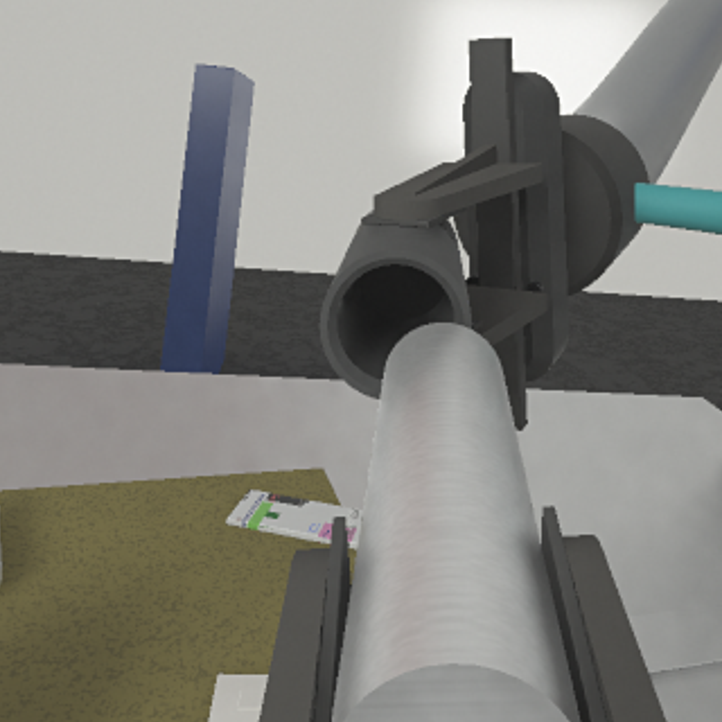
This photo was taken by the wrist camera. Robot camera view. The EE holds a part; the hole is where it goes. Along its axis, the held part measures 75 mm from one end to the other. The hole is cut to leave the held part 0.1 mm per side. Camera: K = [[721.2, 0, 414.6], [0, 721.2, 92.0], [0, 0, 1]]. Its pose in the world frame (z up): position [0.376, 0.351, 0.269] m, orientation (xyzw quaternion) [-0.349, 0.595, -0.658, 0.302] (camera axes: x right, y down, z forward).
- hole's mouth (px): [395, 326]
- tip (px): [443, 381]
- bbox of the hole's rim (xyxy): [336, 266, 455, 385]
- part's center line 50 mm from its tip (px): [449, 575]
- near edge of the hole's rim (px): [397, 266]
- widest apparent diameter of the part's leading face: 120 px
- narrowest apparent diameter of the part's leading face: 116 px
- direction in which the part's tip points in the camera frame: [0.02, -0.05, 1.00]
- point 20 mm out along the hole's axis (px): [390, 369]
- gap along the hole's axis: 1.2 mm
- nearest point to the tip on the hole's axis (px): [395, 328]
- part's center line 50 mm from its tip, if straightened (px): [452, 561]
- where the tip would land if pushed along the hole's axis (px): [443, 378]
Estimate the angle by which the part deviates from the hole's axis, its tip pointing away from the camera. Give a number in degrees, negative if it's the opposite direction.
-1.9
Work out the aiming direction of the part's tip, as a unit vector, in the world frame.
[0.80, -0.58, 0.10]
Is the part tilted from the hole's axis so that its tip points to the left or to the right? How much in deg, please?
right, 0.2°
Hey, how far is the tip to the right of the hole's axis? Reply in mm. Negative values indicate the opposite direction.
9.2
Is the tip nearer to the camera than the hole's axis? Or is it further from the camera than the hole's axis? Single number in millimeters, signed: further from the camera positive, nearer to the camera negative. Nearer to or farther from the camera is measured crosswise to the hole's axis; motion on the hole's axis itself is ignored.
9.6
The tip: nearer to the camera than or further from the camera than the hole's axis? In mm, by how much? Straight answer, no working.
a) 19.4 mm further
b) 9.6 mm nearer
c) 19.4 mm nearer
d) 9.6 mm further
d
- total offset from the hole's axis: 13.3 mm
